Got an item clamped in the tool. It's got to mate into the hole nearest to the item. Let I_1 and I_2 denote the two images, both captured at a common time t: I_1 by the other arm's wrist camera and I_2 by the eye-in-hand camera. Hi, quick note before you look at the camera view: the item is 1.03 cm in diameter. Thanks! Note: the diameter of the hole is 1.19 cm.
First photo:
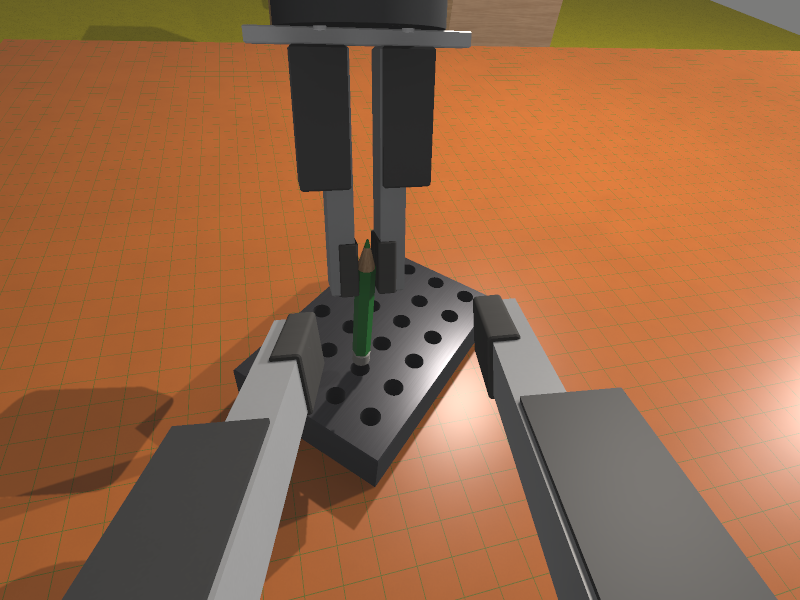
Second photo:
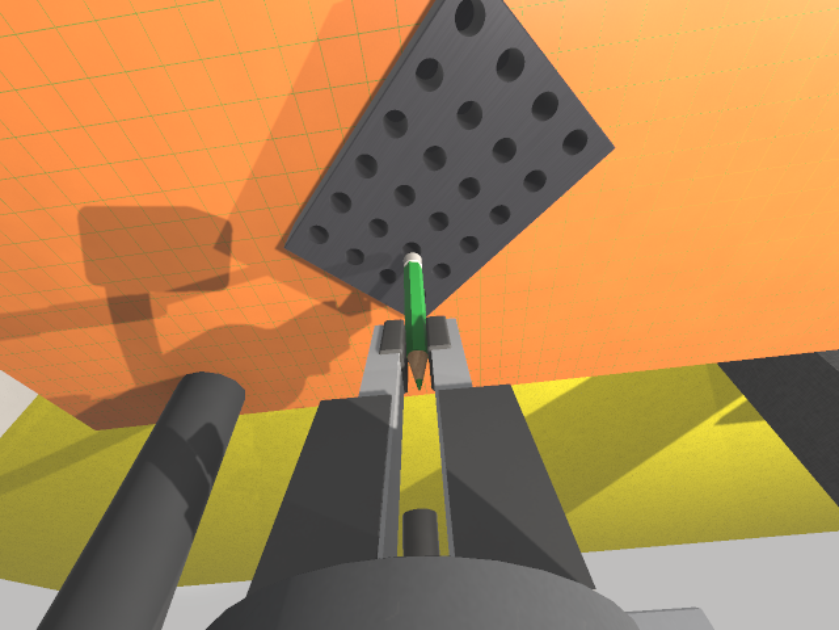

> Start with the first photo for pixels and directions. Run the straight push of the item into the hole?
Yes. It's lined up and straight, so push it straight in.

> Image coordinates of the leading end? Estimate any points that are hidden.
(360, 359)

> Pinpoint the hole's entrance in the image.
(360, 368)

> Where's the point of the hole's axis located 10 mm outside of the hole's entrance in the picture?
(360, 357)

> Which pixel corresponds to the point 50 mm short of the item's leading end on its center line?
(364, 299)

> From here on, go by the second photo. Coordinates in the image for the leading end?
(412, 259)

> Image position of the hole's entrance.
(411, 250)

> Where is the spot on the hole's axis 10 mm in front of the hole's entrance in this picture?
(412, 260)

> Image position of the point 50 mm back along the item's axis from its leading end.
(415, 319)

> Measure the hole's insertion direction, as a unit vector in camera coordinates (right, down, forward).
[-0.05, -0.69, 0.73]

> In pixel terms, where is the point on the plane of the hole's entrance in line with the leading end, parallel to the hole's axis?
(411, 251)

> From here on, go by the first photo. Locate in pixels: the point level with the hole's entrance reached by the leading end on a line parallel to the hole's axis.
(360, 368)
